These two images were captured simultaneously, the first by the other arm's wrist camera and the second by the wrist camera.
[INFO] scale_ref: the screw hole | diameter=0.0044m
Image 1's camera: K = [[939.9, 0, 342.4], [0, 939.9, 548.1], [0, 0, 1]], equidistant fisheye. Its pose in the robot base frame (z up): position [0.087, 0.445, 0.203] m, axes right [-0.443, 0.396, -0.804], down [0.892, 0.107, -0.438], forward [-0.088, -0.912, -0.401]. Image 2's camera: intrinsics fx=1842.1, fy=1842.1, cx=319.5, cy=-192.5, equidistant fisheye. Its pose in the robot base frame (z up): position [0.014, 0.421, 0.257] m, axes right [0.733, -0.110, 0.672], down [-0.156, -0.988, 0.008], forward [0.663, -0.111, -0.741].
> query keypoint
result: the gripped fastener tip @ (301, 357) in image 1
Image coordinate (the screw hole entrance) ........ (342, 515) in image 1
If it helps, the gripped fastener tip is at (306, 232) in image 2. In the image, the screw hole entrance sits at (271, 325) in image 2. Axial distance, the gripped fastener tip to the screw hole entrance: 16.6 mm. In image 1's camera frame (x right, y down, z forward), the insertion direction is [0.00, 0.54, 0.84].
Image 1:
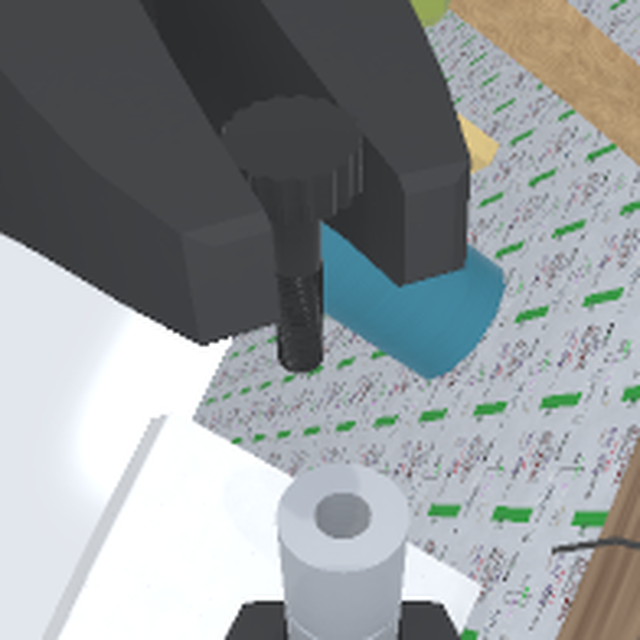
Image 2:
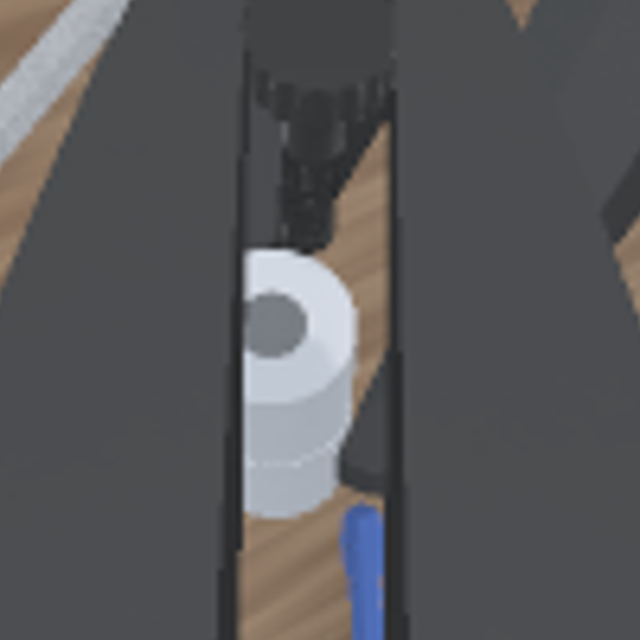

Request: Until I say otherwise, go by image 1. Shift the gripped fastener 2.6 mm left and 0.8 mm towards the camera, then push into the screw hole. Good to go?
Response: No. That move goes the wrong way. Swing the gripped fastener's tail end 5.7° away from the camera, pivoting on its tip. Move the gripped fastener 2.6 mm right and 0.8 mm towards the camera. Then guide it straight in.
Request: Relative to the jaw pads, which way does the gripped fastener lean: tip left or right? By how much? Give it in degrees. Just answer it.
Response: Right, 2.0°
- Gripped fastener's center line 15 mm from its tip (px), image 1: (292, 175)
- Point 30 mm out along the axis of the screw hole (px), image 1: (342, 190)
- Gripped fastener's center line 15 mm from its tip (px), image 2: (318, 63)
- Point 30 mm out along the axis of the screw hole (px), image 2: (260, 73)
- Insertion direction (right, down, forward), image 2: [-0.01, 0.63, 0.78]
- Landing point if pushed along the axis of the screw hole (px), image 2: (306, 351)
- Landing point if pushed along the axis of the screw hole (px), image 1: (308, 508)
